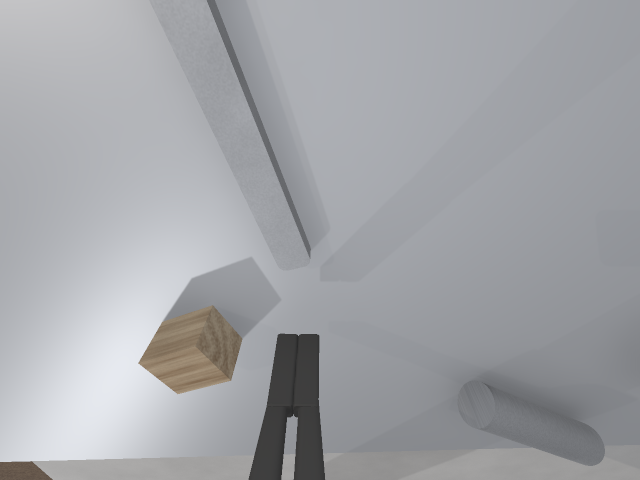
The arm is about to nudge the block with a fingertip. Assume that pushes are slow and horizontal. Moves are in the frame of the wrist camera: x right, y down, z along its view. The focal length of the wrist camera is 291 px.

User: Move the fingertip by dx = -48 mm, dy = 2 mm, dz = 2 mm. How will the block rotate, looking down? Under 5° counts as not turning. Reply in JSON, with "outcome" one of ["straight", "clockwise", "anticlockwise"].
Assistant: {"outcome": "anticlockwise"}

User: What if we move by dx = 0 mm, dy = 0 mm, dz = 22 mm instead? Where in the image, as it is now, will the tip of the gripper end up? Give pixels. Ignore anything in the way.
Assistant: [301, 326]
